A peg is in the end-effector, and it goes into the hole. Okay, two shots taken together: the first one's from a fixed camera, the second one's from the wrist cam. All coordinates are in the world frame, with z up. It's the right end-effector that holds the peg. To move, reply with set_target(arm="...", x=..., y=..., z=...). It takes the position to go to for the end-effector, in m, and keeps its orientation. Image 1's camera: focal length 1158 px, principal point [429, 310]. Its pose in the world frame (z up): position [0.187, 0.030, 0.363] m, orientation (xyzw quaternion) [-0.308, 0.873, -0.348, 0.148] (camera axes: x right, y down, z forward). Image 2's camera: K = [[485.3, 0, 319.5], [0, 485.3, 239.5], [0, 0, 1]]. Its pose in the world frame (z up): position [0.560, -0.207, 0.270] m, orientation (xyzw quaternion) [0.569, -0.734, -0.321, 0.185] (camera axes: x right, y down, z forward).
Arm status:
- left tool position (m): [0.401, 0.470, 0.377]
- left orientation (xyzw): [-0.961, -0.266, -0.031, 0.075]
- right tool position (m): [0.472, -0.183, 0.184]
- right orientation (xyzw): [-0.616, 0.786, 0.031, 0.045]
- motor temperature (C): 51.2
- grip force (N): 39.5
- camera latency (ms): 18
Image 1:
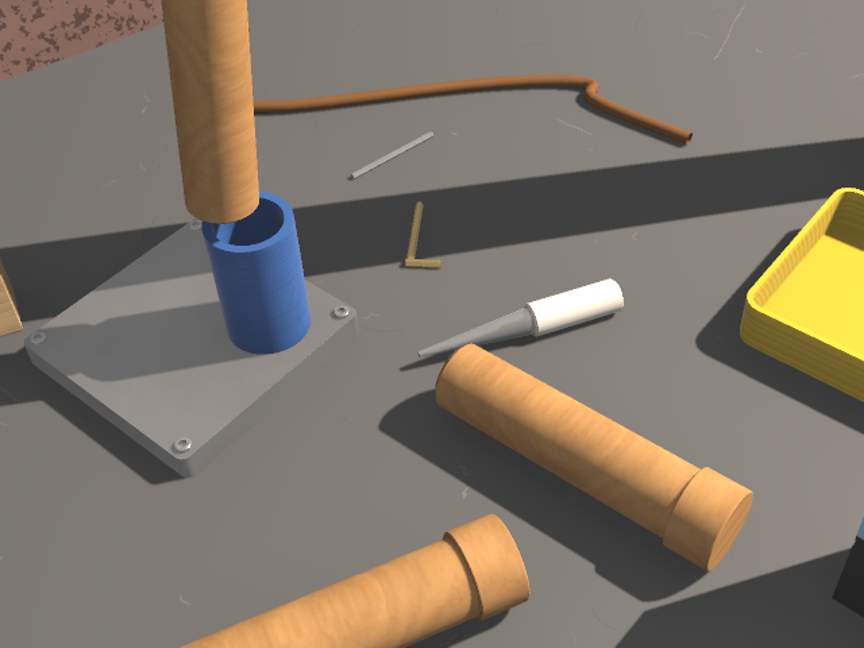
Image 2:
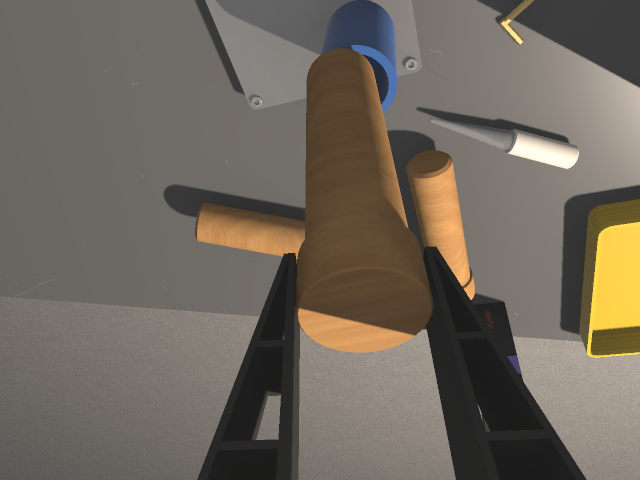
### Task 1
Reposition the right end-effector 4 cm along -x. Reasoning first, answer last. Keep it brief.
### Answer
Now at [0.472, -0.183, 0.184]
Move by [-0.040, 0.000, 0.000]
x: 0.472 - 0.040 = 0.432
y: -0.183 + 0.000 = -0.183
z: 0.184 + 0.000 = 0.184
Final answer: set_target(arm="right", x=0.432, y=-0.183, z=0.184)
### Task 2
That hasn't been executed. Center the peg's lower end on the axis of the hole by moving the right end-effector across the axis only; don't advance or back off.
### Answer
set_target(arm="right", x=0.464, y=-0.187, z=0.184)
